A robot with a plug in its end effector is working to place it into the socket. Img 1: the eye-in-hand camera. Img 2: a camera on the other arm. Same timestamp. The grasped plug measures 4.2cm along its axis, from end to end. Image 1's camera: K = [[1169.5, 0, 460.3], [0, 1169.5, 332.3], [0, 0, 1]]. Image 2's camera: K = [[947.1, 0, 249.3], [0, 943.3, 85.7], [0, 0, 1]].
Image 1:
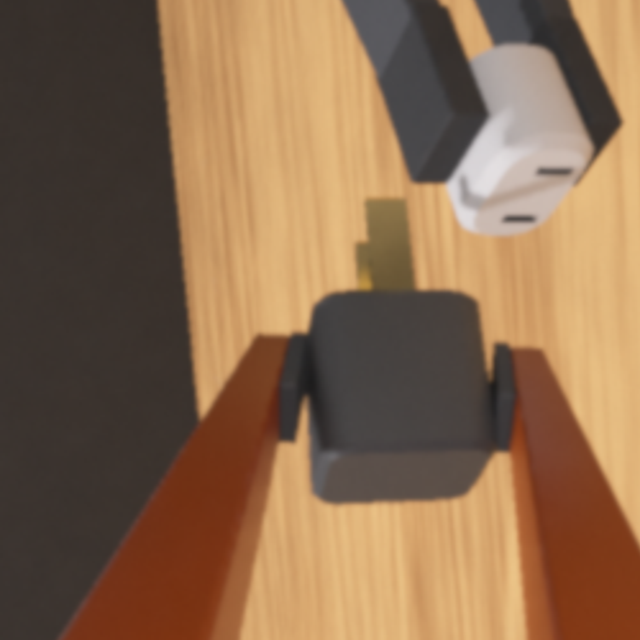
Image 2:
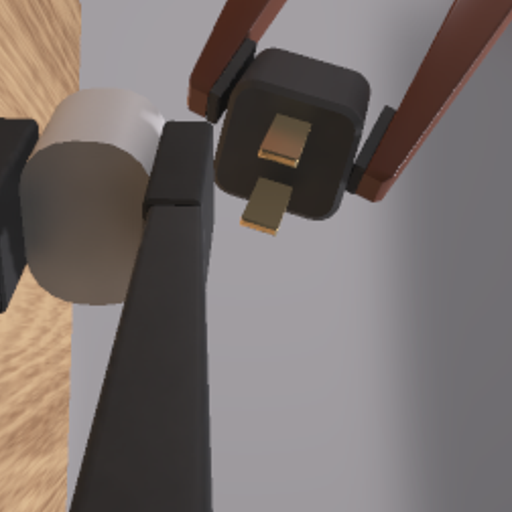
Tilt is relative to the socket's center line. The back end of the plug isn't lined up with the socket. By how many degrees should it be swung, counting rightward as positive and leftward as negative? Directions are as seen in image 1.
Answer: +10°
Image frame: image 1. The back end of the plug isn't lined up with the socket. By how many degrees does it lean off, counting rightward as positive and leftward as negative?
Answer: -10°
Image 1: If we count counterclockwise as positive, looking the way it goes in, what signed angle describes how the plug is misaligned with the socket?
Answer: 13°
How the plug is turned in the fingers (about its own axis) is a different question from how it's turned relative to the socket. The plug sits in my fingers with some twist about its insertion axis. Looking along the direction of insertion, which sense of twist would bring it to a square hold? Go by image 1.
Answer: Counterclockwise
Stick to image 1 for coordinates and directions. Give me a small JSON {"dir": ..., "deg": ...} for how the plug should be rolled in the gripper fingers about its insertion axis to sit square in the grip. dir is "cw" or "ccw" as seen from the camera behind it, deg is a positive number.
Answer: {"dir": "ccw", "deg": 7}
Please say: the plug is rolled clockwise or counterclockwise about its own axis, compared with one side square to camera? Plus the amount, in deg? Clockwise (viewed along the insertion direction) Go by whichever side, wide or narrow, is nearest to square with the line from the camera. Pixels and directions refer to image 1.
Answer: clockwise, 11°
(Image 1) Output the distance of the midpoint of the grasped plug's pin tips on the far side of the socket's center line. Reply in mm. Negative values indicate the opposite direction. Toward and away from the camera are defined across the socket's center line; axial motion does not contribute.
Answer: -10.4
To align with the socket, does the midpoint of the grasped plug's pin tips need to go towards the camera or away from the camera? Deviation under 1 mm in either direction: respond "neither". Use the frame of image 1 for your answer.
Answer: away
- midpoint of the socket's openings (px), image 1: (536, 195)
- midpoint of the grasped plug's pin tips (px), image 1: (379, 221)
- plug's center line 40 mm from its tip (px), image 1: (401, 464)
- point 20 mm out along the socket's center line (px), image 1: (577, 298)
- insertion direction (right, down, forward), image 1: [-0.29, -0.85, 0.44]
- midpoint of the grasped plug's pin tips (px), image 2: (267, 193)
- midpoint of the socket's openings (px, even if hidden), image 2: (100, 161)
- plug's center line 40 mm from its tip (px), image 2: (301, 113)
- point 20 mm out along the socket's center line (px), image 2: (120, 109)
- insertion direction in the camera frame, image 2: [-0.03, 0.39, -0.92]
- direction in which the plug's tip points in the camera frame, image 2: [-0.18, 0.29, -0.94]
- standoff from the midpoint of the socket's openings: 1.0 mm
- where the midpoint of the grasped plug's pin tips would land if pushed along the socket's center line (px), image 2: (267, 196)
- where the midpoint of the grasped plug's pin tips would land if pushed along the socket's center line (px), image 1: (377, 216)
